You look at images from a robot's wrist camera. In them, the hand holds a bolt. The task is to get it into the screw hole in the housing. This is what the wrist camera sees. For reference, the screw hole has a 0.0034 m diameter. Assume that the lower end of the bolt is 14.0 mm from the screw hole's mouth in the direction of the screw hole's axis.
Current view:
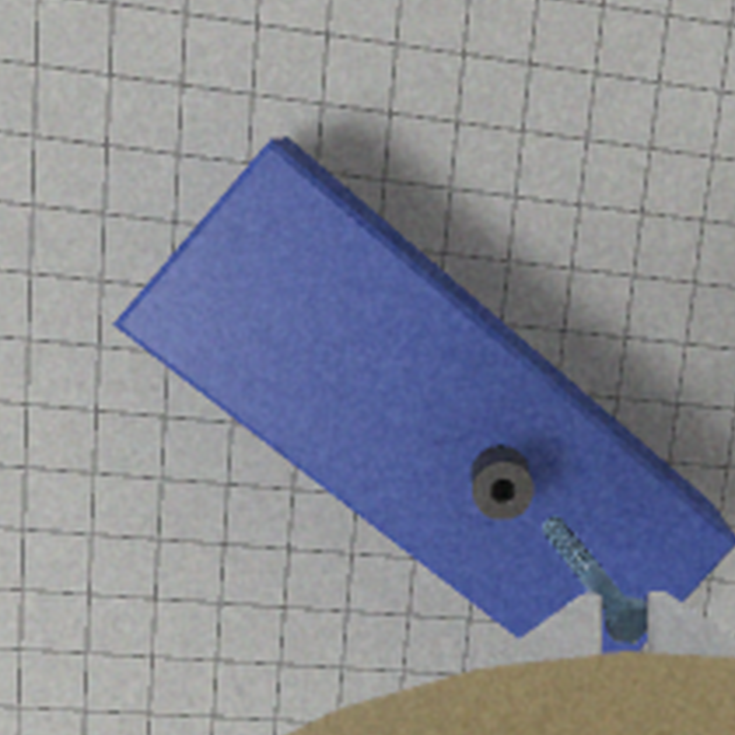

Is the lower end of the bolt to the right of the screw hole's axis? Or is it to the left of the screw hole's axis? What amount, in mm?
5.3 mm right

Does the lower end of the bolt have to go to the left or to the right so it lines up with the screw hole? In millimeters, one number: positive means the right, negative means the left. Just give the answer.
-5.3

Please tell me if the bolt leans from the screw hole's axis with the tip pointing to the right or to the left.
Left

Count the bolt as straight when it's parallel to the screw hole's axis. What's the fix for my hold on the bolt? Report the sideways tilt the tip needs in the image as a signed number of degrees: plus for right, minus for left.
12°

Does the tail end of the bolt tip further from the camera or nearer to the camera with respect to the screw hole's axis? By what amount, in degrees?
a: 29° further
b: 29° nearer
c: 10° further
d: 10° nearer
c

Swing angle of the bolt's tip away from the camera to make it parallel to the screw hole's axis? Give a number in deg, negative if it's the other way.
10

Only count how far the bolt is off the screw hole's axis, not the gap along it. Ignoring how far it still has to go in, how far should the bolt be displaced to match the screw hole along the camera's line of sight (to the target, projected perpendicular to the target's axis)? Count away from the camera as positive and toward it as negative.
-1.9 mm

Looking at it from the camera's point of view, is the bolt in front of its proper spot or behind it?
behind
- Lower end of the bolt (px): [553, 526]
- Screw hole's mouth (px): [503, 491]
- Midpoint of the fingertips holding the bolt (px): [623, 614]
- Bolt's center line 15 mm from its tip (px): [594, 578]
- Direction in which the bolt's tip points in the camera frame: [-0.38, -0.34, 0.86]
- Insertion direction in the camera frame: [-0.15, -0.24, 0.96]
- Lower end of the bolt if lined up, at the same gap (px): [508, 522]
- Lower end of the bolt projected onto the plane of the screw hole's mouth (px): [544, 495]
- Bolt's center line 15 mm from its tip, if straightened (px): [564, 566]
